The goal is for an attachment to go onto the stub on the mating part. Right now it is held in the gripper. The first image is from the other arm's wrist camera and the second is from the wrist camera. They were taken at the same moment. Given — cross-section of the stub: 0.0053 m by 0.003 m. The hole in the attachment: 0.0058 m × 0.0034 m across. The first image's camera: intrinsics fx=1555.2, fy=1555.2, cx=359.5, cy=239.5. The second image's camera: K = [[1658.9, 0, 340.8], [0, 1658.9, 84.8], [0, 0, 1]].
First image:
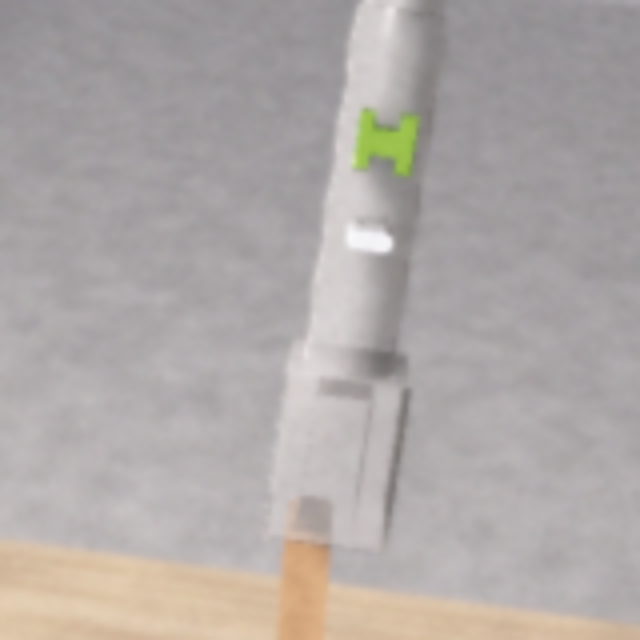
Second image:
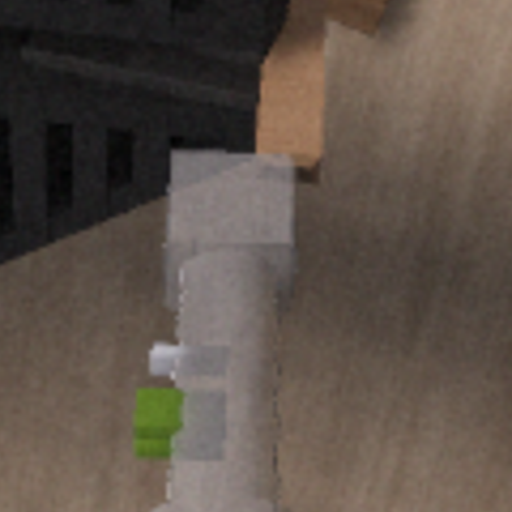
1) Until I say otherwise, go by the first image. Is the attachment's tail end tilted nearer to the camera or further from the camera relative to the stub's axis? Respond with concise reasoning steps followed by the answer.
If it were straight, the attachment would be seen about 69° from end-on
It's seen about 72° from end-on
Its tail end leans 72 - 69 = 3° further from the camera, so its leading end points nearer to the camera
Answer: Further
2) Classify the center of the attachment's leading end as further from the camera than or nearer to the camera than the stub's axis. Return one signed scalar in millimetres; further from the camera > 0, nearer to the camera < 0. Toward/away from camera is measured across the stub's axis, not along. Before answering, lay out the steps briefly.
The first image: leading end at (325, 522), stub at (310, 506)
The second image: leading end at (232, 185), stub at (287, 173)
Let g be the gap along the axis, d the offset away from the first image's camera, and s the offset to the right in the first image
s ≈ 1.0 mm
In the first image it looks -0.9 mm out along the axis: 0.94 g + 0.35 d = -0.9
In the second image it looks -4.3 mm across the axis (right is positive): 1.0 d = -4.3
Solving: g = 0.6 mm, d = -4.3 mm
Answer: -4.3
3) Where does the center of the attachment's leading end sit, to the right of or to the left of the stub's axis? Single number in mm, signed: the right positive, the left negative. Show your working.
Leading end at (325, 522), stub at (310, 506)
Gap along the axis ≈ 0.6 mm
Pushed straight on, it lands at (324, 531)
Its miss has a component of 16.0 px to the right
Scale that way ≈ 15.6 px/mm
Offset = 16.0 / 15.6 = 1.0 mm
Answer: 1.0
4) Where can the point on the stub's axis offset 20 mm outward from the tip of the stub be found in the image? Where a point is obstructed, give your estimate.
(332, 205)
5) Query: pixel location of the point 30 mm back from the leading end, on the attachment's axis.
(398, 45)
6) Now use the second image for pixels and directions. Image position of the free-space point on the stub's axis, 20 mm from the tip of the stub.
(276, 347)
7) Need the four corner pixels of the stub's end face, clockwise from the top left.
(263, 164), (311, 167), (310, 182), (262, 179)
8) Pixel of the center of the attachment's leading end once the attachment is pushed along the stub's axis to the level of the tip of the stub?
(233, 180)
